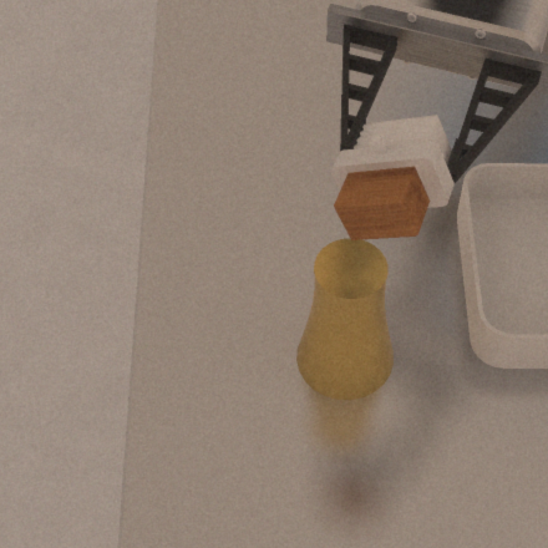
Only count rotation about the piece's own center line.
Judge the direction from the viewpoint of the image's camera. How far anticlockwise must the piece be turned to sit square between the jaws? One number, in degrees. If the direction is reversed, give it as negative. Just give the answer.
-26
